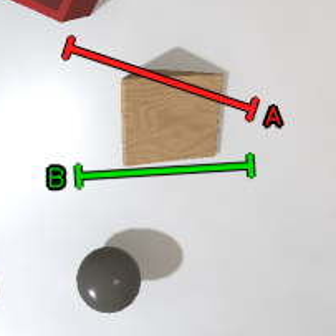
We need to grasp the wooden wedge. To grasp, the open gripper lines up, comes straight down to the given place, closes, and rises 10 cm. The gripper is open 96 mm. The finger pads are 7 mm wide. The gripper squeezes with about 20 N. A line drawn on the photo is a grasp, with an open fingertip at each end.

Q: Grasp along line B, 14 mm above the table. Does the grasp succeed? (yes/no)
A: no
